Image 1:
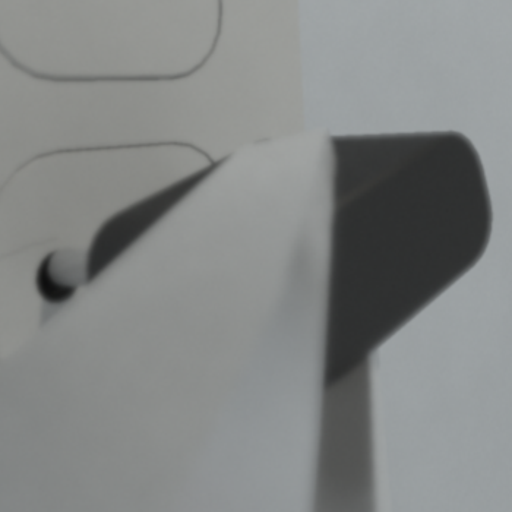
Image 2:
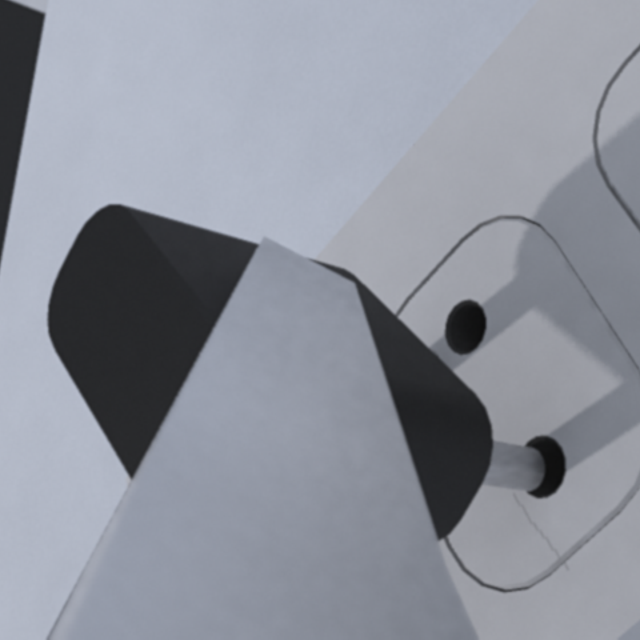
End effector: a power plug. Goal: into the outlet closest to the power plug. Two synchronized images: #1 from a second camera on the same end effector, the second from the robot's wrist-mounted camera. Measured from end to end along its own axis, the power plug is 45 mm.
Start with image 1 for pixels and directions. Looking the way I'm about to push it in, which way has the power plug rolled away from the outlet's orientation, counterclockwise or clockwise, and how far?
Counterclockwise, 17°.
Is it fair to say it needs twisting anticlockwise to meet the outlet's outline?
No
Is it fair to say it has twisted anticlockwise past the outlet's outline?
Yes
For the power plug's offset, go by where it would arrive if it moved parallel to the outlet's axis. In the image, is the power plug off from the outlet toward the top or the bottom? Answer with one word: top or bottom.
top
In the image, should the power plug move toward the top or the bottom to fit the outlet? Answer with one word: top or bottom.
bottom
